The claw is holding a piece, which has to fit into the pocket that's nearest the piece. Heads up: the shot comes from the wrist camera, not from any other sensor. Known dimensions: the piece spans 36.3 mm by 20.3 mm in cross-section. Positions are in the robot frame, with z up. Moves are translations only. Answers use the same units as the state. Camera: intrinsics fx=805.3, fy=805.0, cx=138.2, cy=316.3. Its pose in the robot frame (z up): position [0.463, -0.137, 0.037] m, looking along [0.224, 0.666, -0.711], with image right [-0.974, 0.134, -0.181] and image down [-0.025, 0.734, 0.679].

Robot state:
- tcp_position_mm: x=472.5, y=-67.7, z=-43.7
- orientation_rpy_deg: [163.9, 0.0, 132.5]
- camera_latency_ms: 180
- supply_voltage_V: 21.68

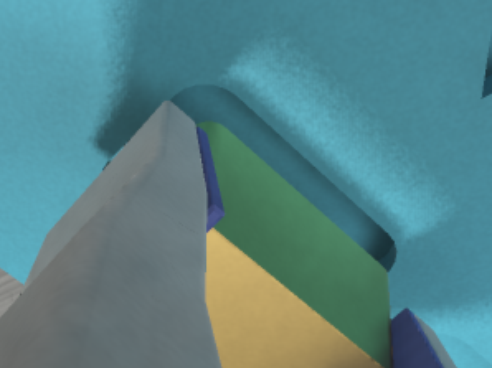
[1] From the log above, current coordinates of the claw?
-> x=472.5, y=-67.7, z=-43.7
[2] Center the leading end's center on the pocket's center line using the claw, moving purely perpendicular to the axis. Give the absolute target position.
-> x=474.0, y=-65.7, z=-43.7
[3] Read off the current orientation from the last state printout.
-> [163.9, 0.0, 132.5]
